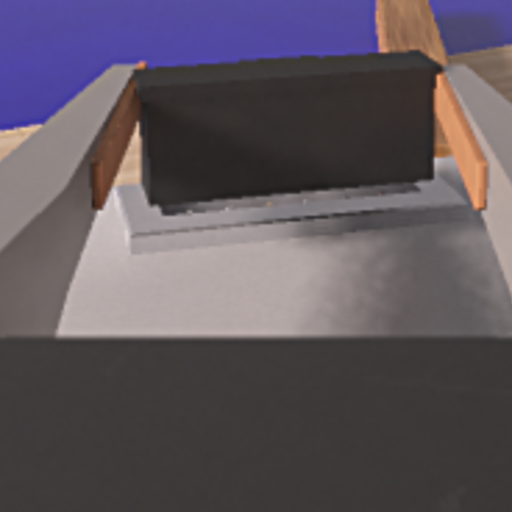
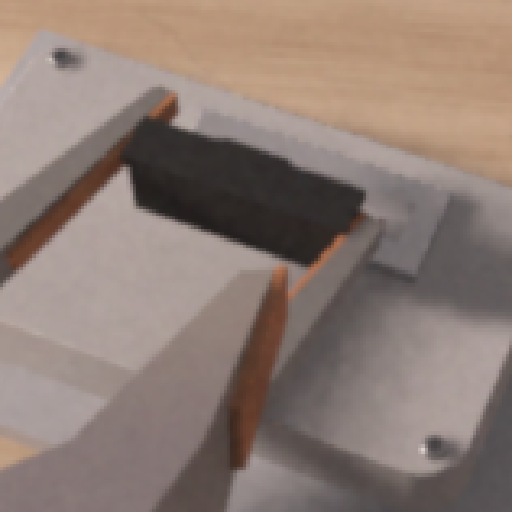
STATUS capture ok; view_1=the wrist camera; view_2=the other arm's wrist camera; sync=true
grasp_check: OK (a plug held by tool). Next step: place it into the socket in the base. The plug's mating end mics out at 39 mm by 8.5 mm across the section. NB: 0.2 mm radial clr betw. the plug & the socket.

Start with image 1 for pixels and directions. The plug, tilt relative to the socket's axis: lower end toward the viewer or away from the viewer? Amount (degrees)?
0 degrees

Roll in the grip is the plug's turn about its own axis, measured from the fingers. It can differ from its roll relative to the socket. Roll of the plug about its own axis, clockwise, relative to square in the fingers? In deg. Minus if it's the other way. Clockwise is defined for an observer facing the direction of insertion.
-14

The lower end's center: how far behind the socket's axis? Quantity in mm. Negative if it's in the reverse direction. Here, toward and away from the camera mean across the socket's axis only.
-16.0
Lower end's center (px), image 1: [288, 183]
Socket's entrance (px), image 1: [288, 192]
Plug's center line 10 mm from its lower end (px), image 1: [288, 112]
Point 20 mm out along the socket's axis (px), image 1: [288, 65]
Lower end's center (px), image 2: [247, 225]
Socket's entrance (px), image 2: [305, 188]
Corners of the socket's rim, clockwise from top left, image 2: [217, 136], [415, 204], [397, 242], [196, 173]
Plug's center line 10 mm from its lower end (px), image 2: [244, 193]
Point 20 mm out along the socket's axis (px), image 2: [302, 125]
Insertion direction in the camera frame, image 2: [-0.03, 0.57, 0.82]
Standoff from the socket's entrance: 7.7 mm
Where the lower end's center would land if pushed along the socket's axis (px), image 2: [250, 248]
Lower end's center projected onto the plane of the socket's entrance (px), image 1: [288, 236]
